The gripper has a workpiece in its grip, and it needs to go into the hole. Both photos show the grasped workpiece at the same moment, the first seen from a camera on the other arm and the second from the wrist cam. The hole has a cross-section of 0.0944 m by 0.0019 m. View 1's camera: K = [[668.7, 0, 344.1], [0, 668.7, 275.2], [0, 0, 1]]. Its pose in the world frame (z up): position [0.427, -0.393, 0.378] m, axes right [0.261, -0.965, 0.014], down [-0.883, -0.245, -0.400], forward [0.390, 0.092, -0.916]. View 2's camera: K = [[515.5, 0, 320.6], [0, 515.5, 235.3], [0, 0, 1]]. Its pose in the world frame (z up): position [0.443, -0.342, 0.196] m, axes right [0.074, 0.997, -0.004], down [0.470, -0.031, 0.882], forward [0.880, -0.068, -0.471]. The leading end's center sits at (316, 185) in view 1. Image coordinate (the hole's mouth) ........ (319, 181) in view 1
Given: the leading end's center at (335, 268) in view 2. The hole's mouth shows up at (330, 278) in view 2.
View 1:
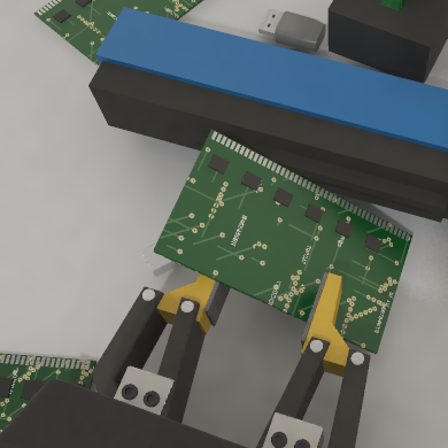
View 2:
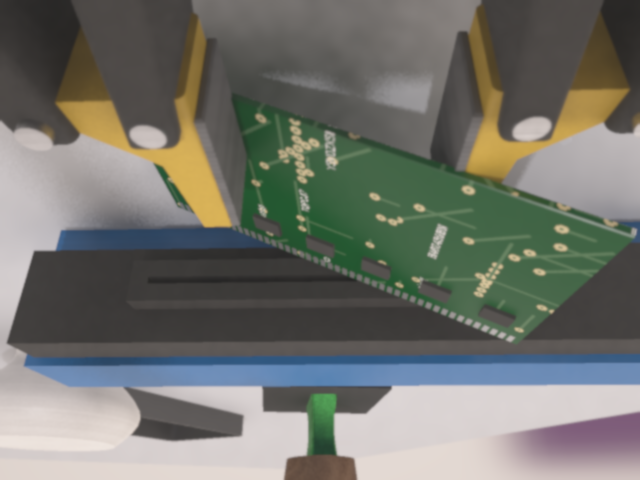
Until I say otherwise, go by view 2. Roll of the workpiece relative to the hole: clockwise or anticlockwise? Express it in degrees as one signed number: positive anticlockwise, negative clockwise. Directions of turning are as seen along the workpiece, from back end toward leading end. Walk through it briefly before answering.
Across its leading end, its midline runs from (187, 208) to (507, 337)
Matched to the hole, that would run from (162, 270) to (511, 265)
So it's rolled about 24° clockwise
Answer: -24
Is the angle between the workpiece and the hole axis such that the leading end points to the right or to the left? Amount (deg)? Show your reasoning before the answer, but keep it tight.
Leading end at (335, 268)
50 mm back along its center line: (330, 150)
If it were straight, that would be at (330, 146)
The difference has a component of 0.5 px to the left
At about 5.87 px/mm, that's 0.5 / 5.87 = 0.1 mm
Its back end leans asin(0.1 / 50) = 0° that way
Answer: 0 degrees
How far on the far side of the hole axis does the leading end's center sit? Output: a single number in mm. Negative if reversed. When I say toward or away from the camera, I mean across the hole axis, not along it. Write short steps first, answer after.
View 2: leading end at (335, 268), hole at (330, 278)
View 1: leading end at (316, 185), hole at (319, 181)
Let g be the gap along the axis, d the offset away from view 2's camera, and s the offset to the right in view 2
s ≈ 1.2 mm
In view 2 it looks 2.5 mm out along the axis: 0.4 g + 0.92 d - 0.01 s = 2.5
In view 1 it looks 1.8 mm out along the axis: 0.87 g + 0.48 d + 0.12 s = 1.8
Solving: g = 0.5 mm, d = 2.5 mm
Answer: 2.5
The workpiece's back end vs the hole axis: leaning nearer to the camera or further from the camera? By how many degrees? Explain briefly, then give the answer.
If it were straight, the workpiece would be seen about 25° from end-on
It's seen about 24° from end-on
Its back end leans 25 - 24 = 1° nearer to the camera, so its leading end points further from the camera
Answer: nearer, 1 degree
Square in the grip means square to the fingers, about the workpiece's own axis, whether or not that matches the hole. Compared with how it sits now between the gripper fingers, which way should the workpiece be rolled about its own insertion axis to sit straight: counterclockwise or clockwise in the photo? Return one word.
counterclockwise
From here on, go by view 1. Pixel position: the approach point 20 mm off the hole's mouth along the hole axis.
(303, 223)
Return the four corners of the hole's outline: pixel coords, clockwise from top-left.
(215, 151), (426, 210), (426, 212), (216, 154)
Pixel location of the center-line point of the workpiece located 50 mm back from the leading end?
(275, 292)
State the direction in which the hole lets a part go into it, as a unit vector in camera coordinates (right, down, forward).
[0.30, -0.87, 0.39]
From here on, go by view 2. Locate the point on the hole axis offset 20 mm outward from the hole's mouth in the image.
(328, 241)
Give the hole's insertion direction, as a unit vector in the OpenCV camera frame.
[0.04, 0.47, 0.88]
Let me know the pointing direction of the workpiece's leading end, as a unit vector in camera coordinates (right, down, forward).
[0.04, 0.46, 0.89]
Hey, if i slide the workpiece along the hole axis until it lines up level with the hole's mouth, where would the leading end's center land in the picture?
(335, 268)
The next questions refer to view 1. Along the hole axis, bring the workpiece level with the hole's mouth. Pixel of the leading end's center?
(316, 184)
